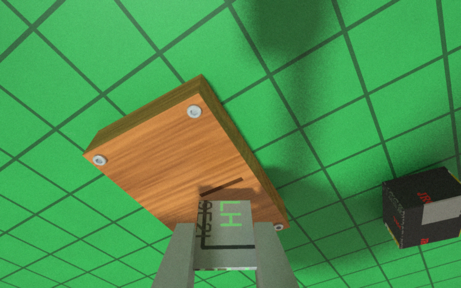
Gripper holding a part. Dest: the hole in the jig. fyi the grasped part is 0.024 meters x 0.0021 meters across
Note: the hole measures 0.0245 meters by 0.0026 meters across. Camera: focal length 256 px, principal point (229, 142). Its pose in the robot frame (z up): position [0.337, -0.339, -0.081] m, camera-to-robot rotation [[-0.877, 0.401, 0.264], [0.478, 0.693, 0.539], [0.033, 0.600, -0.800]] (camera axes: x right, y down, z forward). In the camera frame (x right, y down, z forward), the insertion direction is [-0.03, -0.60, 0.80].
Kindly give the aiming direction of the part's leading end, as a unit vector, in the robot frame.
[-0.02, -0.01, -1.00]
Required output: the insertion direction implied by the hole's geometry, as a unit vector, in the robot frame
[0.00, 0.00, -1.00]
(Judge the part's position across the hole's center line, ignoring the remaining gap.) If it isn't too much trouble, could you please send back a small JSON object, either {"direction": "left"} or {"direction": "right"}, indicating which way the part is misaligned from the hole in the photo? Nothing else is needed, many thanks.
{"direction": "right"}
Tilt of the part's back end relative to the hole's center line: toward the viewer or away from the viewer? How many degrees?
Away, 1.1 degrees
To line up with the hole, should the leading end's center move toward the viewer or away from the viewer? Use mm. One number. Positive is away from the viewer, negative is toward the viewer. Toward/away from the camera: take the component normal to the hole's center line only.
+1.0
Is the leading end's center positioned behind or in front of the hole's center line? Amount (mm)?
In front, 1.0 mm
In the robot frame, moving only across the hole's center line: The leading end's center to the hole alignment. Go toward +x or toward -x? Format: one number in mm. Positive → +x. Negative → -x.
+1.9
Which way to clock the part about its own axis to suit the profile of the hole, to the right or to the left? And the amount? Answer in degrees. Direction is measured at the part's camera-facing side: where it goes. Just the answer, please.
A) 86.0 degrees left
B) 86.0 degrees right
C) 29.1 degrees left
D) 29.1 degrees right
C
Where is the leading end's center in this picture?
(224, 201)
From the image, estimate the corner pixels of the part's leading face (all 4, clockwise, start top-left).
(198, 200), (250, 199), (249, 202), (199, 202)
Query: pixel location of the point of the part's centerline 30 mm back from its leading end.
(224, 264)
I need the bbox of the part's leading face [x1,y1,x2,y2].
[198, 199, 250, 202]
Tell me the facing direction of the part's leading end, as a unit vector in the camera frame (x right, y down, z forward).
[-0.02, -0.62, 0.79]
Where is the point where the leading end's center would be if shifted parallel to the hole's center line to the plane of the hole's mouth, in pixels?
(224, 186)
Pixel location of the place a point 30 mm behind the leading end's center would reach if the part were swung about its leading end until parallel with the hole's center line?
(225, 263)
